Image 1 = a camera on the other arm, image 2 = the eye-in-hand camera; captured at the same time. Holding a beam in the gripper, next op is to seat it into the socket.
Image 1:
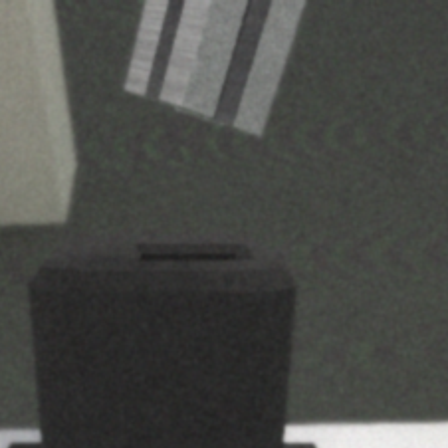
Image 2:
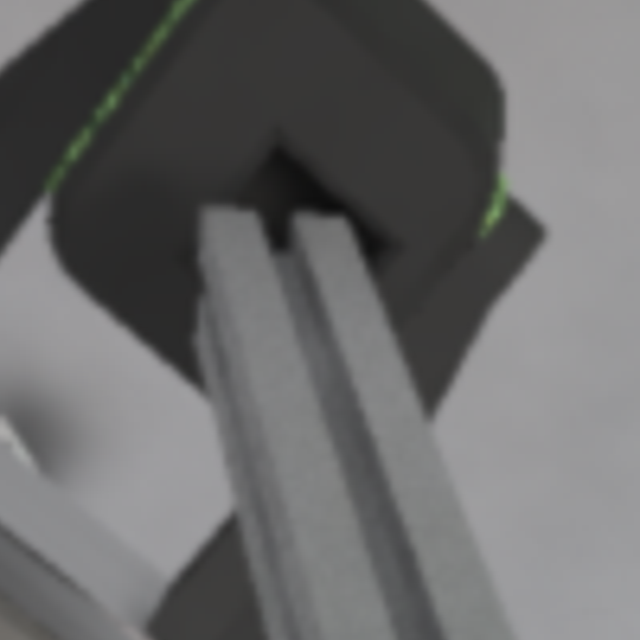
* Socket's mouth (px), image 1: [190, 251]
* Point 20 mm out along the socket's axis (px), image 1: [194, 28]
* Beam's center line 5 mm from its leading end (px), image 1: [208, 55]
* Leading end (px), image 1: [192, 113]
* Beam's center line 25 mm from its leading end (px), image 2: [319, 437]
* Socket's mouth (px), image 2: [288, 251]
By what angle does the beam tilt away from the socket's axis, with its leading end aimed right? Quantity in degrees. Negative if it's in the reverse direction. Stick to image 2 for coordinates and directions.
-12
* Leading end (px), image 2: [269, 283]
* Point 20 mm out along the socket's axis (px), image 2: [259, 302]
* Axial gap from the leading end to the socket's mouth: 13.0 mm
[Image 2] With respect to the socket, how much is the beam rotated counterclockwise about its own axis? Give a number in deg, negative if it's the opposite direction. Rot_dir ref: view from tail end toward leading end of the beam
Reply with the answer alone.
35
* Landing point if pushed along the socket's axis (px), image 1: [190, 251]
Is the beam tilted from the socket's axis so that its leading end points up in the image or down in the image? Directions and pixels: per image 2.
Up
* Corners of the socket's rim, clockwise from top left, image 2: [276, 143], [388, 246], [300, 354], [188, 255]
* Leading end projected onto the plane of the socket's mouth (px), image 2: [287, 251]
